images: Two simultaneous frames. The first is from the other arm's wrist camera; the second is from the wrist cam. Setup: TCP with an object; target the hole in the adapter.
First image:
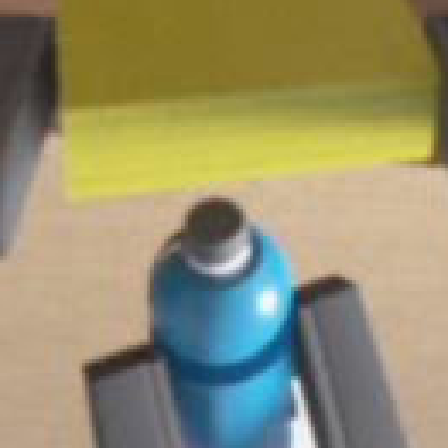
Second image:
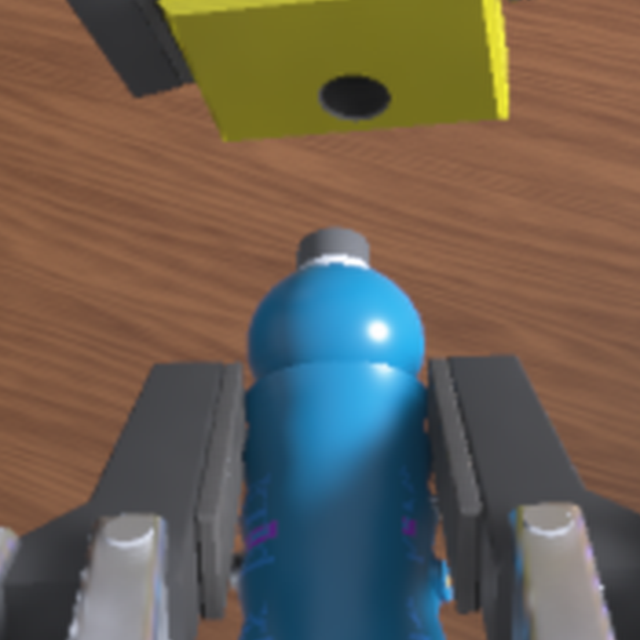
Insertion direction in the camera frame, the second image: [0.04, -0.82, 0.57]

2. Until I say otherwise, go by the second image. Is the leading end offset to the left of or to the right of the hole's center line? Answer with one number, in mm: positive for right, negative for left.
-2.0

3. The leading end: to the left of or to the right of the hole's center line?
Left
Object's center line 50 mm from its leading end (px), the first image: (225, 413)
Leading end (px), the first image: (214, 220)
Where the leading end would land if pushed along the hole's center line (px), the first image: (219, 79)
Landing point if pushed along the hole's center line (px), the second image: (342, 91)

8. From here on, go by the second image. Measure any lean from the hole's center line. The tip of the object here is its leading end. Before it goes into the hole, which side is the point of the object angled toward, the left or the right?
It's angled toward the left.
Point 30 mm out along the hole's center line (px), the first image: (222, 215)
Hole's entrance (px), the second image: (354, 98)
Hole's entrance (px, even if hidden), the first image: (227, 69)
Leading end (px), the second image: (333, 246)

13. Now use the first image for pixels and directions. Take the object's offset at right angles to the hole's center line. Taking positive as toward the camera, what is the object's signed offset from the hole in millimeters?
+2.2 mm

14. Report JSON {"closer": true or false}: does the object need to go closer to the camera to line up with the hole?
{"closer": false}

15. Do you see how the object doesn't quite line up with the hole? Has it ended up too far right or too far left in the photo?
It's ended up too far left.

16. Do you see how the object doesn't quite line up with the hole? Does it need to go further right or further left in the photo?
It needs to go further right.
